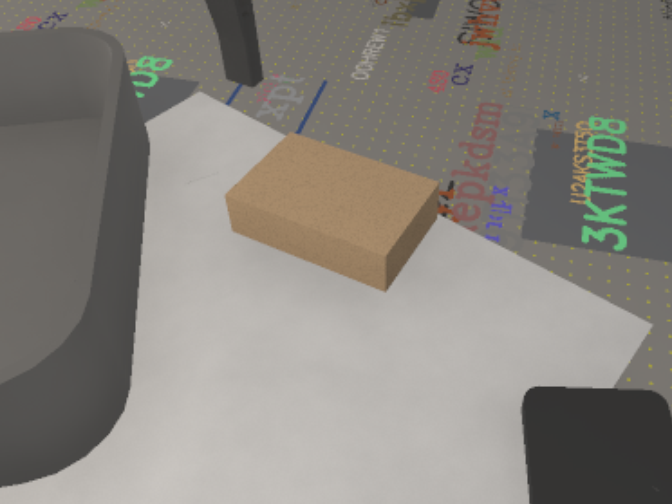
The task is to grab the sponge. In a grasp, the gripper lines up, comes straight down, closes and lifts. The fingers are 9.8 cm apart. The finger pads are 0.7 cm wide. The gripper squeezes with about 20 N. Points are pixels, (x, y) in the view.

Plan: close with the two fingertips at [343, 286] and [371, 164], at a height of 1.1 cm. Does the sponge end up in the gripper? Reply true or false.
true
